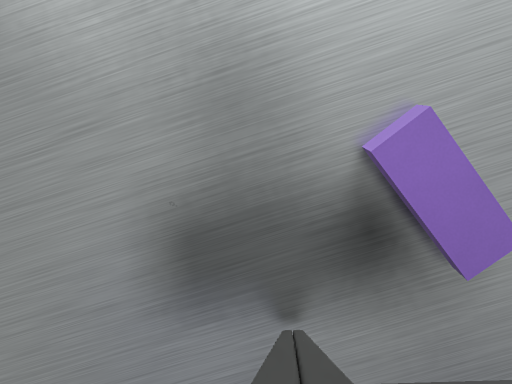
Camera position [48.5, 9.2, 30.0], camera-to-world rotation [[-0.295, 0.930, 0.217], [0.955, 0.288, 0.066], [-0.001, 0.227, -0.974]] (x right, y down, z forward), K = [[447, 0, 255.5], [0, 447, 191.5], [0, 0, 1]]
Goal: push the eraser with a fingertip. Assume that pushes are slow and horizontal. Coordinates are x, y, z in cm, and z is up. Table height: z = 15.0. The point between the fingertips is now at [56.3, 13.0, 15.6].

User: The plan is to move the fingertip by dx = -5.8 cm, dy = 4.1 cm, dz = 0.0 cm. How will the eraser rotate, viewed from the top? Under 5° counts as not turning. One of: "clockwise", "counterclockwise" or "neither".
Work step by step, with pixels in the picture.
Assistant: The push goes from [292, 334] to [463, 219].
In the picture, it goes mostly right.
The center of mass is at [442, 193].
The push's line passes below the center of mass.
Pushing right, below the center of mass, turns it counterclockwise.
Answer: counterclockwise
